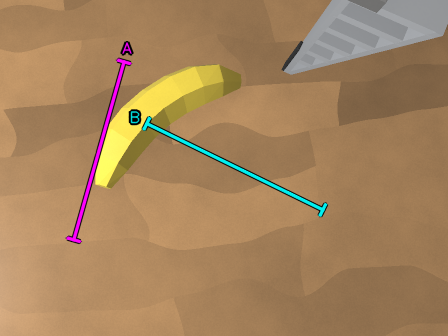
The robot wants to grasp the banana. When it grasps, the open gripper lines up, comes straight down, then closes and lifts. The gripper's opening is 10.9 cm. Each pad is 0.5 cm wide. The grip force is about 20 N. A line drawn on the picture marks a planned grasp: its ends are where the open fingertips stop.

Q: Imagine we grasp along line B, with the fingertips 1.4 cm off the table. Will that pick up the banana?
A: No.
